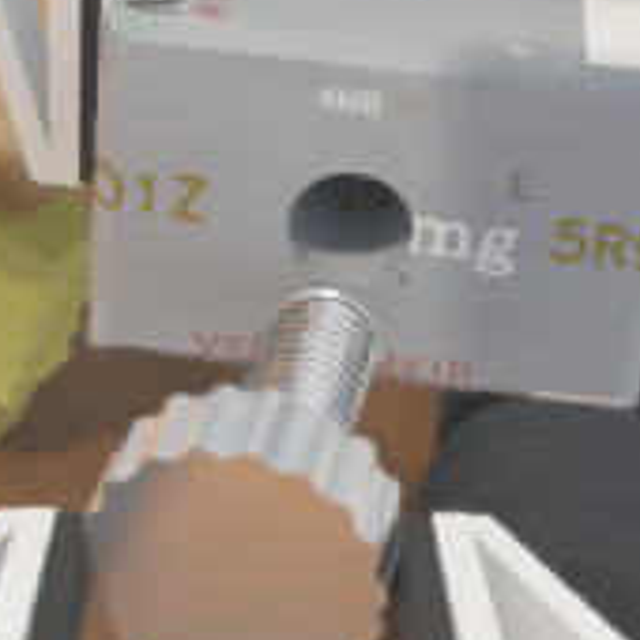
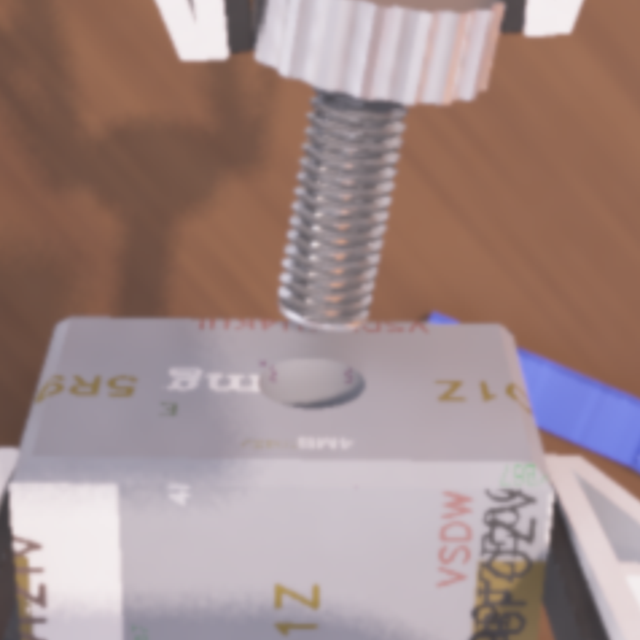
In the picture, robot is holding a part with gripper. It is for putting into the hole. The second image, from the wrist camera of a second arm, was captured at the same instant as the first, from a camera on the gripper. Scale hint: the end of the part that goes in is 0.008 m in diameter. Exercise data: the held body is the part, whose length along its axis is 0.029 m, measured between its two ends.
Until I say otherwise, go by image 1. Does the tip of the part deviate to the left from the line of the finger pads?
No
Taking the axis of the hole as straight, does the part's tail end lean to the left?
Yes
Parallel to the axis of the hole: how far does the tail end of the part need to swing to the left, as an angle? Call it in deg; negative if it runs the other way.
-8.0
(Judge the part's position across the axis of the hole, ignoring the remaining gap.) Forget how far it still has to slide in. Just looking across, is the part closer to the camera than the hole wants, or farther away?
farther away
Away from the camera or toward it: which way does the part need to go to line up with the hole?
toward
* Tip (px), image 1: [326, 334]
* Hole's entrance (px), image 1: [350, 229]
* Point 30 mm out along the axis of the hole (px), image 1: [323, 482]
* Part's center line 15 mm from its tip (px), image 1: [280, 453]
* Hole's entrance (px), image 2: [311, 383]
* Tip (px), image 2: [322, 312]
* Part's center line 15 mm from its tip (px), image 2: [352, 144]
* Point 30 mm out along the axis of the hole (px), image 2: [319, 18]
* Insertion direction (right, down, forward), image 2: [-0.04, 0.89, 0.46]
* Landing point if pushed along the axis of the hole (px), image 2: [321, 346]
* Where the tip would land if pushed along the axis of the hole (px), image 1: [328, 310]
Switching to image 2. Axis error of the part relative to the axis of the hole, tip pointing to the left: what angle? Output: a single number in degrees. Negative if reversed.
+8.0
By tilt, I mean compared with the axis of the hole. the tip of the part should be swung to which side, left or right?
right
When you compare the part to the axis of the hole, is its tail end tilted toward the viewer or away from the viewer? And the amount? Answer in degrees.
0.2° away
